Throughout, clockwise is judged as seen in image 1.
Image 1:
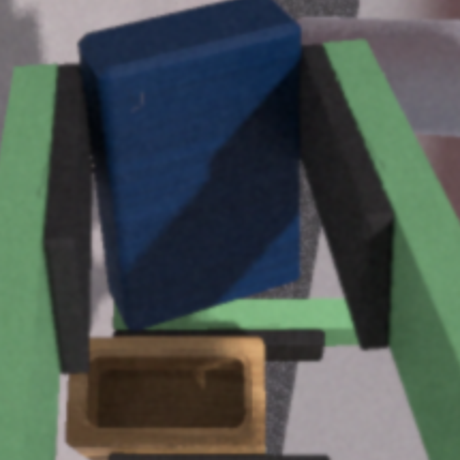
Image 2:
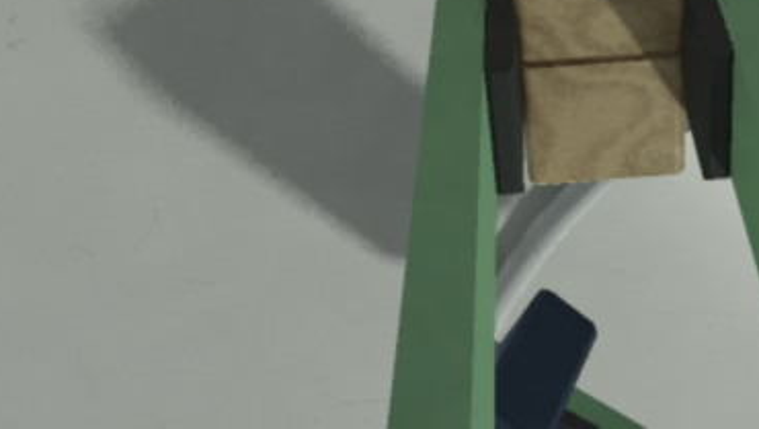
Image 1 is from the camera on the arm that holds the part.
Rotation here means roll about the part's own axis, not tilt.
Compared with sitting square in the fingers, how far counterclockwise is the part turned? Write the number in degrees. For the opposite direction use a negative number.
17

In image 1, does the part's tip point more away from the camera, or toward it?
Away

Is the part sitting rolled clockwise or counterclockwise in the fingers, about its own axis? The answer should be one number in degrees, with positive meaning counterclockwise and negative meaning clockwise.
17
